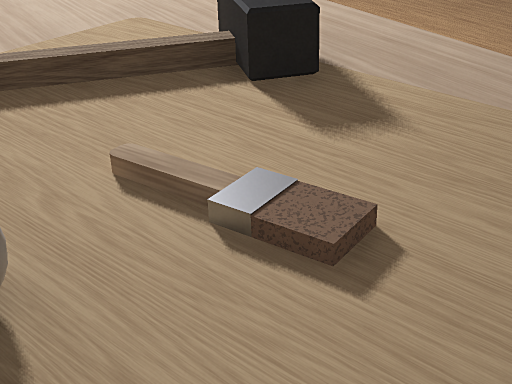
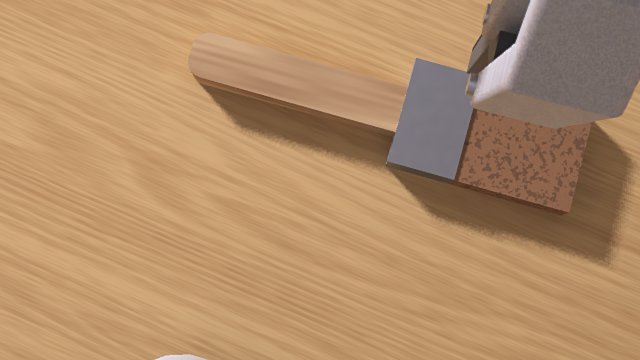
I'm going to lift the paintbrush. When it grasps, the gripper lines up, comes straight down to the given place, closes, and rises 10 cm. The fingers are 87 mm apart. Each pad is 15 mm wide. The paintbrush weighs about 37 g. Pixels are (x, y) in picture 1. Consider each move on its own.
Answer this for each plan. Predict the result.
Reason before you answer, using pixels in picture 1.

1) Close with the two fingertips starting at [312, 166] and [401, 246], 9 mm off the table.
Way in: clear.
The fingers overlap it by 3 mm from their tips.
They meet a corner or a slope.
That's too steep for friction to hold.
Answer: It slips out as the fingers close.

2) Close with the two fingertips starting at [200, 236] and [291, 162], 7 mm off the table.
Way in: clear.
The fingers overlap it by 6 mm from their tips.
Width at the pads: 42 mm
Once gripped, the pads press on it head-on.
Weight: about 37 g
Center of mass: [242, 196], 3 mm horizontally from the middle of where it's gripped
The pads can hold that.
Answer: It's held firmly, and lifts cleanly.

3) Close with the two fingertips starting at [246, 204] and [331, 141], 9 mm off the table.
Way in: a finger hits the paintbrush at [258, 203].
Answer: A finger hits the paintbrush on the way in.
